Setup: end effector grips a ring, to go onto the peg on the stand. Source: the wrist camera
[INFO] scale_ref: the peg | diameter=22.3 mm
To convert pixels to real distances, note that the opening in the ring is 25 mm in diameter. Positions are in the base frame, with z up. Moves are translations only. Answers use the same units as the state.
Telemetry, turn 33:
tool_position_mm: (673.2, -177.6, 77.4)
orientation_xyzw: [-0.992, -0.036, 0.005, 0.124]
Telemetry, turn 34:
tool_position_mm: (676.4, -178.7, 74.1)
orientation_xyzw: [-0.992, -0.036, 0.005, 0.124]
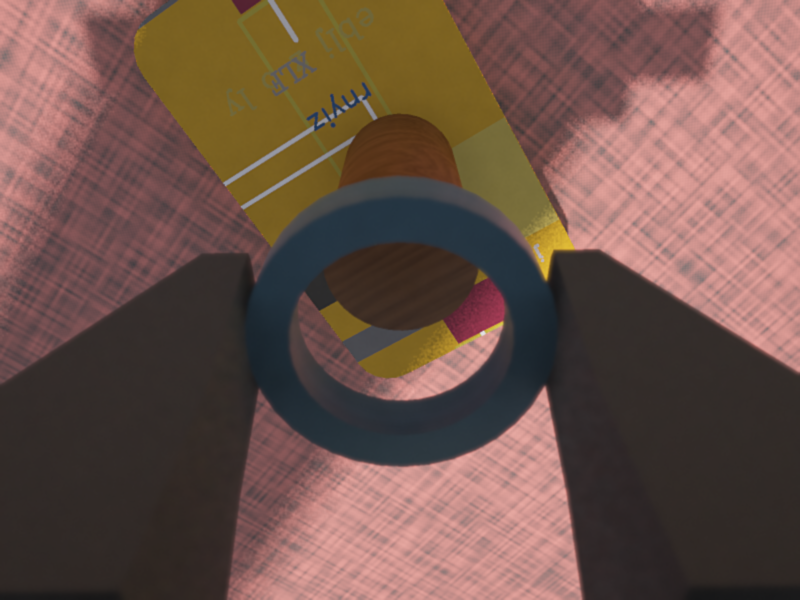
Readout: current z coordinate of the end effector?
74.1 mm
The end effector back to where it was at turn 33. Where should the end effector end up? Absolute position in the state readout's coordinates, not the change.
(673.2, -177.6, 77.4)
